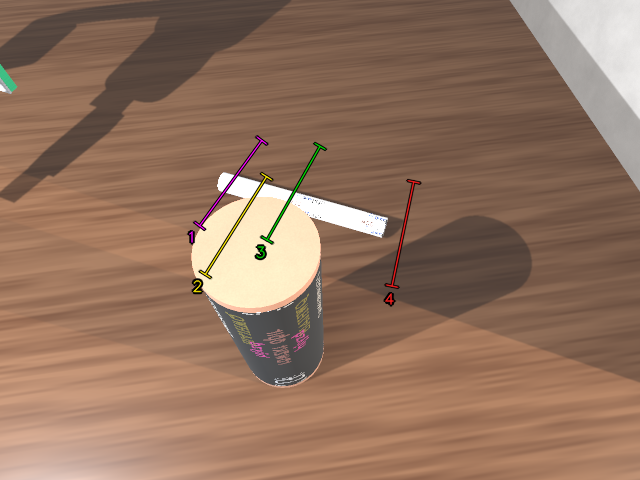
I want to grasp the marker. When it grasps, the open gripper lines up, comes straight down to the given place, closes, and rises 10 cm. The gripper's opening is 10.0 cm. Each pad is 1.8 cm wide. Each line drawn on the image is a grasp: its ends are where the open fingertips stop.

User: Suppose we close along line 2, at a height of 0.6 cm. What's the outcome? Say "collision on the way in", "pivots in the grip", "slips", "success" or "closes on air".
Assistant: success
